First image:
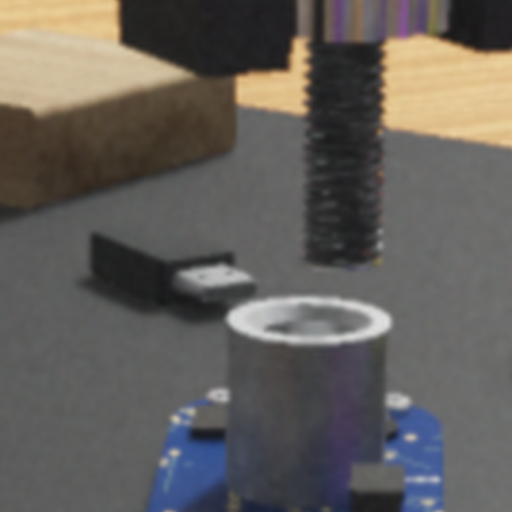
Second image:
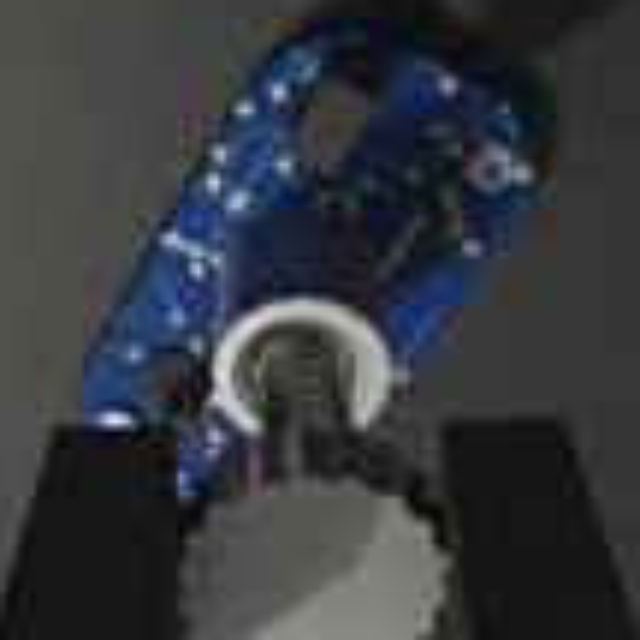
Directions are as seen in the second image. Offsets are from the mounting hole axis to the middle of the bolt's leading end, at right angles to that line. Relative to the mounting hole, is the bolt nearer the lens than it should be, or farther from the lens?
Nearer

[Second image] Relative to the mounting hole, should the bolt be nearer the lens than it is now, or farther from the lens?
Farther

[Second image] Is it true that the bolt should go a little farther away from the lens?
Yes
